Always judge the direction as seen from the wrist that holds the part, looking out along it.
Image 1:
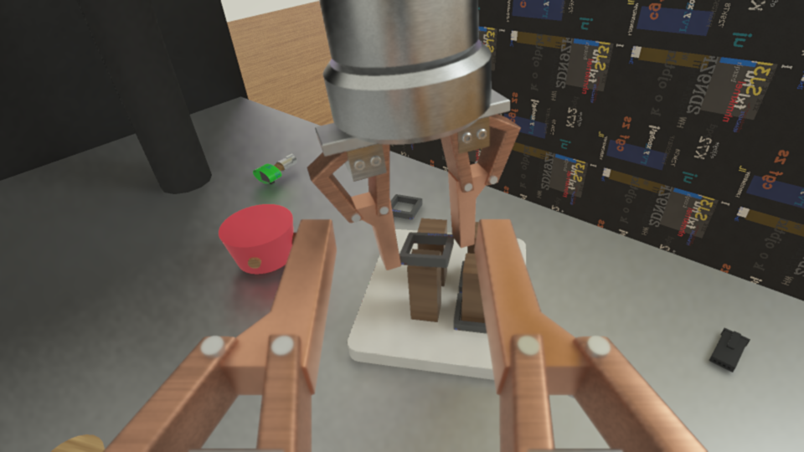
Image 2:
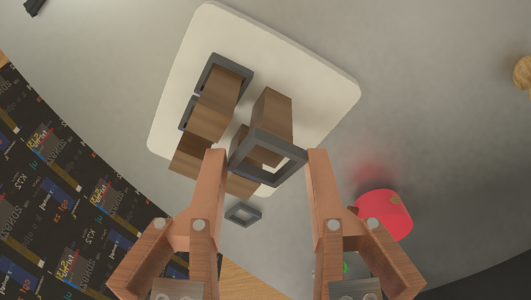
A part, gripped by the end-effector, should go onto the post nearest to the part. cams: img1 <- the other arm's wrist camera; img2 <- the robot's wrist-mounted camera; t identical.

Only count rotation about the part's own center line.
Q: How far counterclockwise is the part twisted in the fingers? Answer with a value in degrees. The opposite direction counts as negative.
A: -30
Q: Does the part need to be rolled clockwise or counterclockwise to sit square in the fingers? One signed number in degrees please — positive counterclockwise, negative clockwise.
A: 30
